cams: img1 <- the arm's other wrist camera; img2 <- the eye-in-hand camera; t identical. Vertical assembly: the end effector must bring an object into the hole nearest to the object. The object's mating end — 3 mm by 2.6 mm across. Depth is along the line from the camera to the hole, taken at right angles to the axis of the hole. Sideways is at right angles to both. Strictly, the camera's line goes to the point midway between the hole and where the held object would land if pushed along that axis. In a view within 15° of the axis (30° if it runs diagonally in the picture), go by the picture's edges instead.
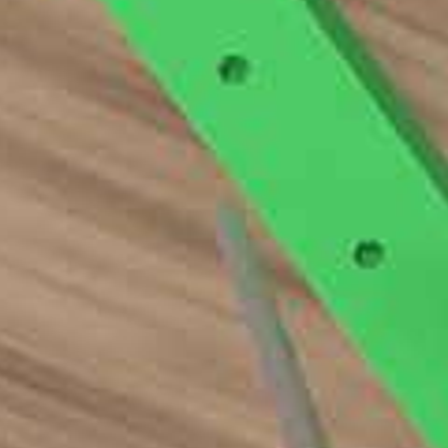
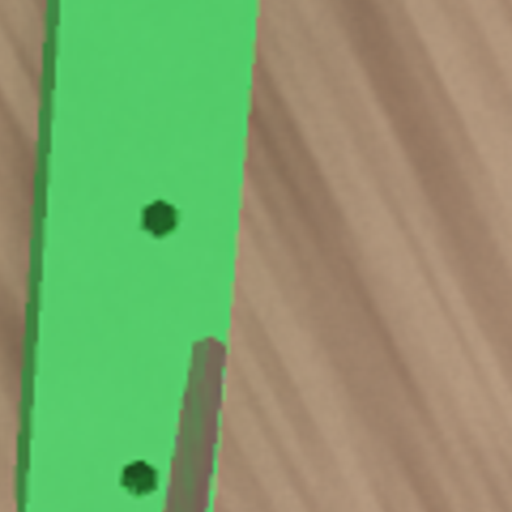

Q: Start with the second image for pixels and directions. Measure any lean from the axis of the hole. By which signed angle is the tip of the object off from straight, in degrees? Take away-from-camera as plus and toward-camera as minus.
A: +5°

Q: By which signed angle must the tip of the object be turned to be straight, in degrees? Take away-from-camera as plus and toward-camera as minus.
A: -5°

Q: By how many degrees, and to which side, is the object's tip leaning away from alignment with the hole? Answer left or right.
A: 10 degrees, right

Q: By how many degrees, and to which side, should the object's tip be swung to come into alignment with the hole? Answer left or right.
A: 10 degrees, left

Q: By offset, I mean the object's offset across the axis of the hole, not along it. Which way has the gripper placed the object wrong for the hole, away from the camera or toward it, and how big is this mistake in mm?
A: Toward the camera, 0.8 mm.

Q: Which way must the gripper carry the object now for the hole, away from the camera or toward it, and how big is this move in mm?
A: Away from the camera, 0.8 mm.
